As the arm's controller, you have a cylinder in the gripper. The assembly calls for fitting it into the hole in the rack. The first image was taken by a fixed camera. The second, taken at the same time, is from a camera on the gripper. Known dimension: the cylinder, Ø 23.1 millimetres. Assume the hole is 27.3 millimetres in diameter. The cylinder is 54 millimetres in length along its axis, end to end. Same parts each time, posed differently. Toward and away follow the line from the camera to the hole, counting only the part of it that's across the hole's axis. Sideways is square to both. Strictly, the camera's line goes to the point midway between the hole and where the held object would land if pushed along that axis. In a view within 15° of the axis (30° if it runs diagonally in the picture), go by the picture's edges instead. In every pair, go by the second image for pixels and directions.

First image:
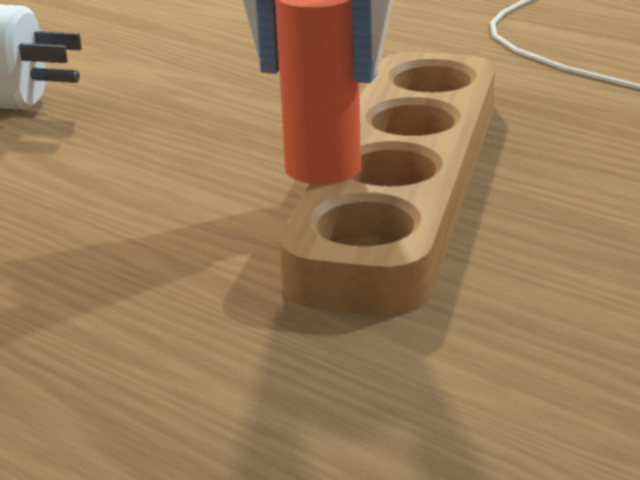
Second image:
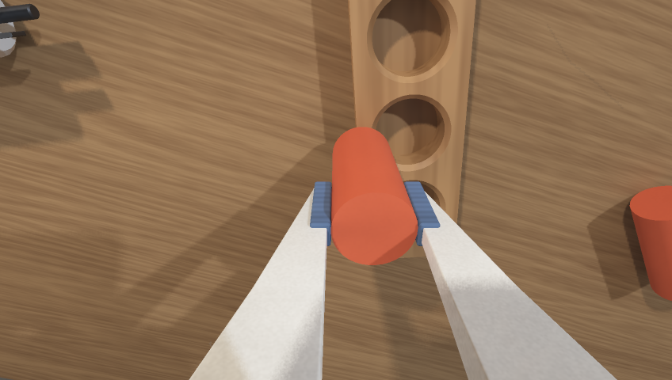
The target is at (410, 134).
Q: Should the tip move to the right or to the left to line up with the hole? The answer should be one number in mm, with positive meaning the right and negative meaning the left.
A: +20.7
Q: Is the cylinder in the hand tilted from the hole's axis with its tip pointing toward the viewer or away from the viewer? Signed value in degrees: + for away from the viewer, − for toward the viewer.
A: 0

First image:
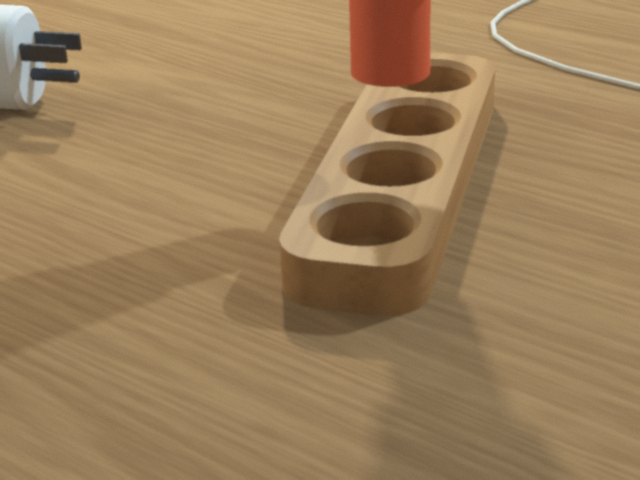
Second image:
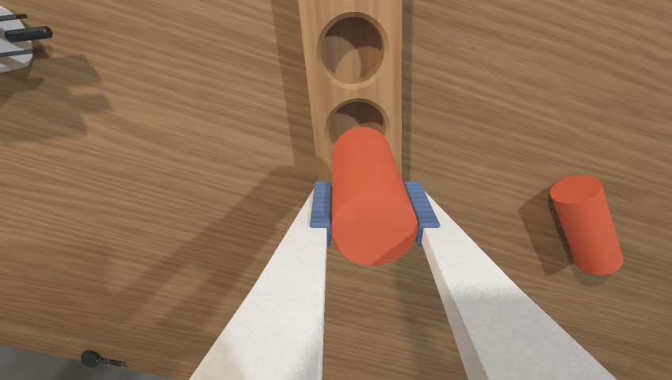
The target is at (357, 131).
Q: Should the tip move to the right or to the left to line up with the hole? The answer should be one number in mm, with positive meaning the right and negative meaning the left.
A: 0.0
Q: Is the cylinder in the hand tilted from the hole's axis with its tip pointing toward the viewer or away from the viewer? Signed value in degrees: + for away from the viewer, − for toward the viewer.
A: 0
